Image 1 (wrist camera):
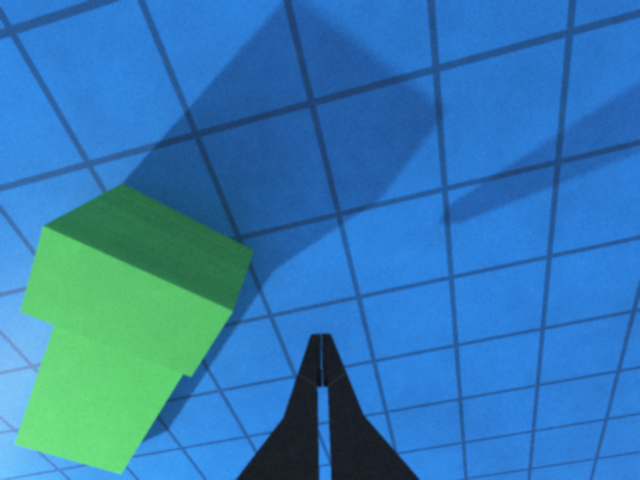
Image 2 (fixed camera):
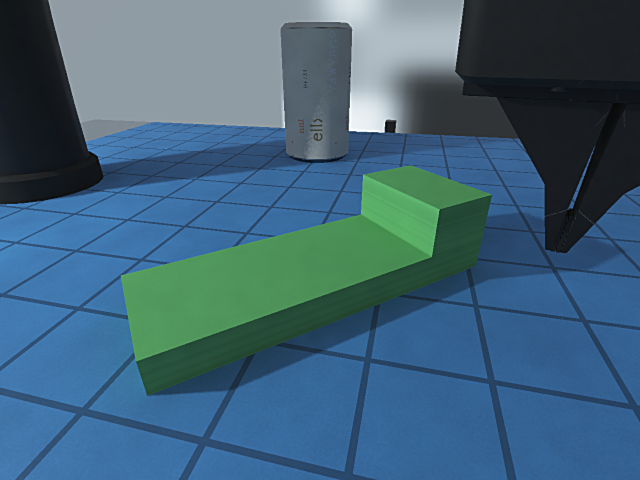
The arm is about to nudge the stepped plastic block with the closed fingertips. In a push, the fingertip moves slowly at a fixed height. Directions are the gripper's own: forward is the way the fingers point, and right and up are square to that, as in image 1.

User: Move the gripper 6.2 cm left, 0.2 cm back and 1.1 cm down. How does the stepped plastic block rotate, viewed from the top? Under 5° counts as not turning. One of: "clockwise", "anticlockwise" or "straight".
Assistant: straight

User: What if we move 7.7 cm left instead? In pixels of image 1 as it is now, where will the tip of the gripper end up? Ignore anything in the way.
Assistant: (119, 344)

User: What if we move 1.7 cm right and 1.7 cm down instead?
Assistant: (362, 360)
